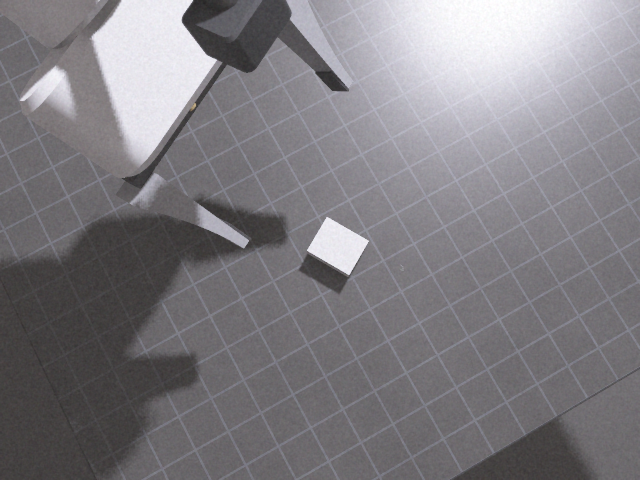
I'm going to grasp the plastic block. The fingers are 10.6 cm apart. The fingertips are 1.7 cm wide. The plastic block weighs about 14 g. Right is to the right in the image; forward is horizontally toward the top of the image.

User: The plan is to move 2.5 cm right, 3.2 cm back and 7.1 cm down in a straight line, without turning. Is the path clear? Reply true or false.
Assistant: true
